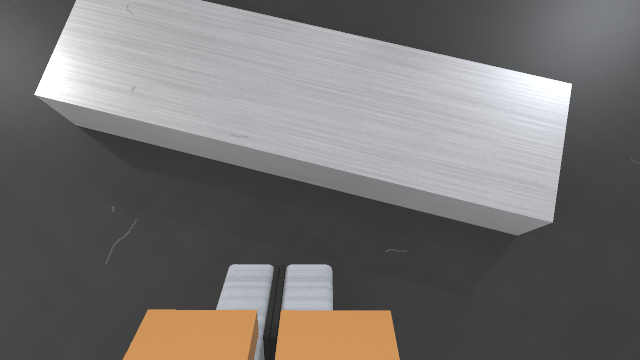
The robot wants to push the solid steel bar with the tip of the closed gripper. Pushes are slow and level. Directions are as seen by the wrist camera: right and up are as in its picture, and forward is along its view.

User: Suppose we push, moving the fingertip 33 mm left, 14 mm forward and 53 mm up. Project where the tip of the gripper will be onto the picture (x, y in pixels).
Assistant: (169, 95)

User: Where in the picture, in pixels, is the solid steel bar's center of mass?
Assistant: (304, 106)

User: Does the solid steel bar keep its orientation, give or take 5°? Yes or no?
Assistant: No
